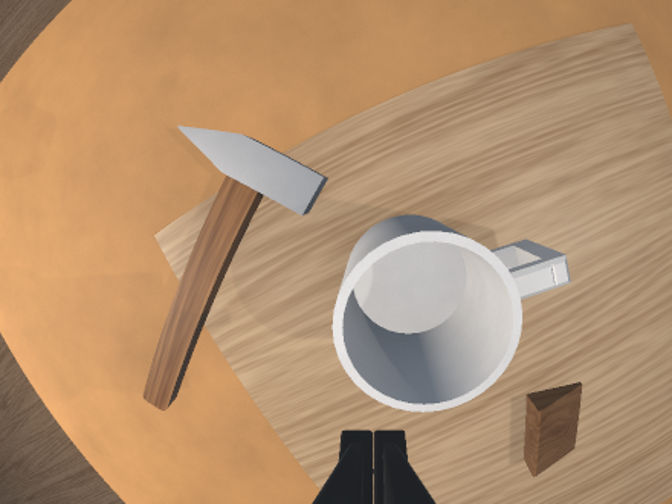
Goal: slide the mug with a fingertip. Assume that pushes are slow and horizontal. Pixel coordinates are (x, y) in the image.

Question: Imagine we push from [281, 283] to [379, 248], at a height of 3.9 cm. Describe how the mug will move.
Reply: It slides, and turns clockwise by about 20° (seen from above).
